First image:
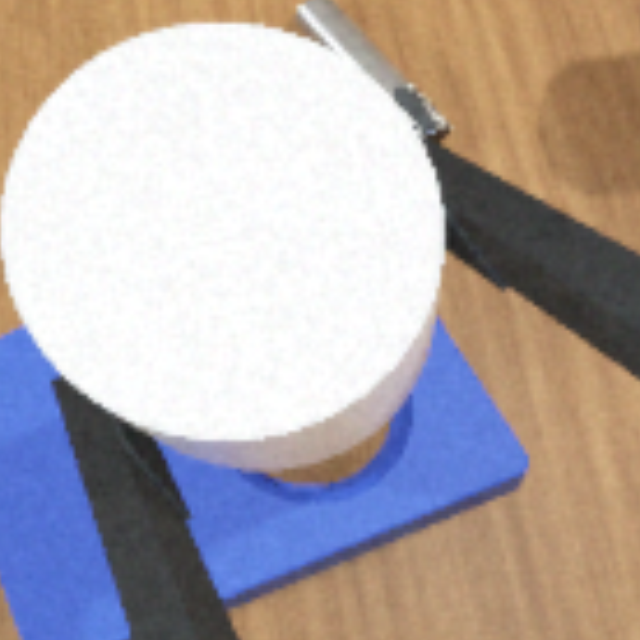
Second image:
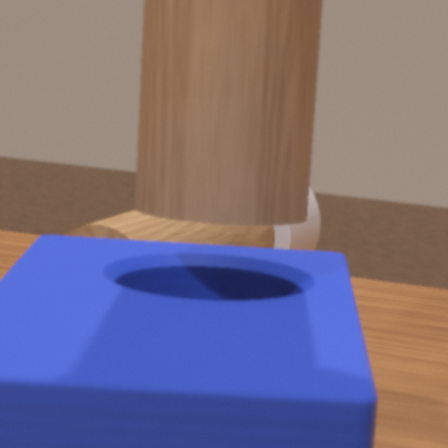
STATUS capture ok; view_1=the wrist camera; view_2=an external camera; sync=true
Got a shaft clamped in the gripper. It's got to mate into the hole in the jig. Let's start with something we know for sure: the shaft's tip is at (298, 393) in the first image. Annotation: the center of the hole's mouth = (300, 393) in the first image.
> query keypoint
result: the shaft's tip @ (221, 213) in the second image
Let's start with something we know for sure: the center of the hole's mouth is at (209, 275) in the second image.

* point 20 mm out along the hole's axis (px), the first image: (285, 378)
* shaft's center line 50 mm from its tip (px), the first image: (270, 339)
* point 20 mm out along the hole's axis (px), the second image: (214, 163)
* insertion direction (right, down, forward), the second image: [-0.06, 0.96, 0.27]
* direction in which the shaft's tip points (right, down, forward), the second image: [-0.07, 0.98, 0.21]
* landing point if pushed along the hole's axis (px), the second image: (218, 275)
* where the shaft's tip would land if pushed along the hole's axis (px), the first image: (306, 401)
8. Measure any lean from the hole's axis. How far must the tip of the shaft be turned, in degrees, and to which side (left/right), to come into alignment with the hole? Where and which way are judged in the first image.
3.2 degrees, right
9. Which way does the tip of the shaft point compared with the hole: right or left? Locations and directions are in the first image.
Left
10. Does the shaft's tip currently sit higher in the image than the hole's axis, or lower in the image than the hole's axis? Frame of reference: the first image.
lower
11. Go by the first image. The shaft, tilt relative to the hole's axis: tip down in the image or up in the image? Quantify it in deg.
down, 0.8°
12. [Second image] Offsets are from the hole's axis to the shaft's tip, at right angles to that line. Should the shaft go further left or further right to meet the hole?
left
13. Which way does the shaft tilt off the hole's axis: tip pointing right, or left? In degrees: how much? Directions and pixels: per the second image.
left, 0.5°
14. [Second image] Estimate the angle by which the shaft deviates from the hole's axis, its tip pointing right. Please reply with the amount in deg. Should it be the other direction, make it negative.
-0.5
